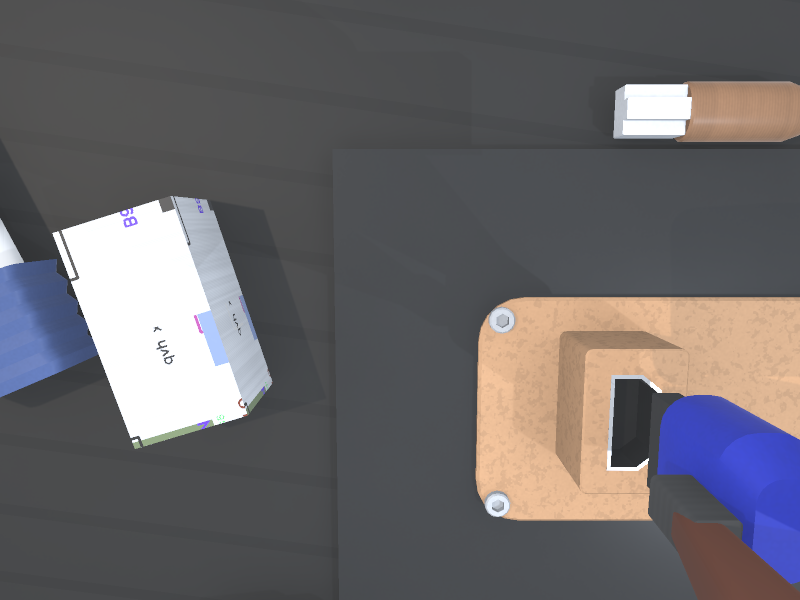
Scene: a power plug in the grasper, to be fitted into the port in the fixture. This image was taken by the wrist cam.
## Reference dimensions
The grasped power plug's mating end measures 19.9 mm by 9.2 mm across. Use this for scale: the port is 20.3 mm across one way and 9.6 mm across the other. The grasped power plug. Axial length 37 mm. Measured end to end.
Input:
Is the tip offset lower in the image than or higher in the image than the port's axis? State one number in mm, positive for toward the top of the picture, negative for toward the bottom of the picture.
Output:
0.0
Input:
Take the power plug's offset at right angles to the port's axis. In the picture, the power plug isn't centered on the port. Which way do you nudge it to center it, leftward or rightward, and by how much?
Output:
Leftward, 3.7 mm
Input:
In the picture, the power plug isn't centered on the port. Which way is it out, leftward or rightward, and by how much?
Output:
Rightward, 3.7 mm
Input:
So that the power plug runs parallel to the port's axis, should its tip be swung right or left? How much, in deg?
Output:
0°
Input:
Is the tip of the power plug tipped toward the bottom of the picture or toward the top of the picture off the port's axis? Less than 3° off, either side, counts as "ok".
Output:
ok
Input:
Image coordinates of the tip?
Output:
(671, 439)
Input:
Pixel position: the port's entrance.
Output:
(634, 423)
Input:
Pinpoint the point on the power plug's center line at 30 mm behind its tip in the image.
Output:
(758, 510)
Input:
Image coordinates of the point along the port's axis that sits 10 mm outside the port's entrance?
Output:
(653, 439)
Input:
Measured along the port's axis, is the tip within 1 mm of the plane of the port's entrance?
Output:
No
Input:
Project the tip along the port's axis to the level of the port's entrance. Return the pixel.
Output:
(651, 423)
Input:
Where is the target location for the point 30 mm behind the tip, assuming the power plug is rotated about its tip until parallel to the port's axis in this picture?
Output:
(758, 510)
